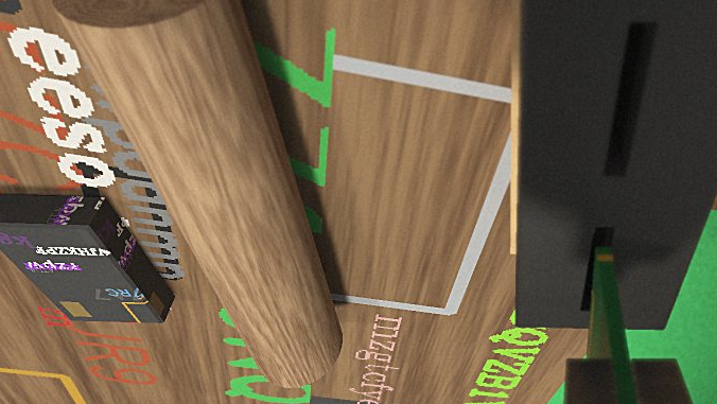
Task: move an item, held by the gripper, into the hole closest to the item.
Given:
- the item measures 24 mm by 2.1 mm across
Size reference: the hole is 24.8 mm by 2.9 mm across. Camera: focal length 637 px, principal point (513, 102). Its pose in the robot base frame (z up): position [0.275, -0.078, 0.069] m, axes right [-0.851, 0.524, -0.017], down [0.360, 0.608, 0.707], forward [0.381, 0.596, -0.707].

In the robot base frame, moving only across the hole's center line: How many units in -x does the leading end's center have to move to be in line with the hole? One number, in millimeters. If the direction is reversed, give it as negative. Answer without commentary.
+0.7
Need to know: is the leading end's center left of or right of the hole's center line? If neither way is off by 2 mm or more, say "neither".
neither
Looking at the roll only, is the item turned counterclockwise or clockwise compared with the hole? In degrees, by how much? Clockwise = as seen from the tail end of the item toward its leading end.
Counterclockwise, 1°
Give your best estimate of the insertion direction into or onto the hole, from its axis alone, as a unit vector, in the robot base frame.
[0.00, 0.00, -1.00]
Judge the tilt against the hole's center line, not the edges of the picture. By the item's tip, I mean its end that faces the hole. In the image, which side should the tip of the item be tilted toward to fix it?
Right
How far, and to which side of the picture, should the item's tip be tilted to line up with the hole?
2° to the right
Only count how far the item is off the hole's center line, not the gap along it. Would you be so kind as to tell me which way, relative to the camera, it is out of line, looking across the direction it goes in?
Away from the camera
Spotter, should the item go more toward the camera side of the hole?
Yes
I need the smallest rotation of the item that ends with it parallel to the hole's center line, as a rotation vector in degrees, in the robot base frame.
[-11, 7, 0]
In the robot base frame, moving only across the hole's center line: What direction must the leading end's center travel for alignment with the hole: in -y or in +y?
-y
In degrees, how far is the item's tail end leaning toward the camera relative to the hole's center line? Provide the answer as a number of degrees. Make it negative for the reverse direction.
+13
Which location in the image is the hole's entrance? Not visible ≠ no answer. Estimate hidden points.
(595, 272)
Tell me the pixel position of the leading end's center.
(597, 303)
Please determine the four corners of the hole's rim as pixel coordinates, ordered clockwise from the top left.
(594, 226), (615, 227), (597, 311), (579, 310)
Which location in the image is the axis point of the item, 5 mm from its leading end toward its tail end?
(601, 331)
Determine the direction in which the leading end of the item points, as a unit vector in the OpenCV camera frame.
[0.01, -0.53, 0.85]
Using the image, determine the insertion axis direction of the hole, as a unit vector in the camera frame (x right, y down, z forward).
[0.02, -0.71, 0.71]
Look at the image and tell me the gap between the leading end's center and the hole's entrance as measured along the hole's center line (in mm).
4.5 mm
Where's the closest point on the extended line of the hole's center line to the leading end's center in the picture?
(598, 299)
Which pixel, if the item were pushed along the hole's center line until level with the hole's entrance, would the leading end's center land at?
(595, 277)
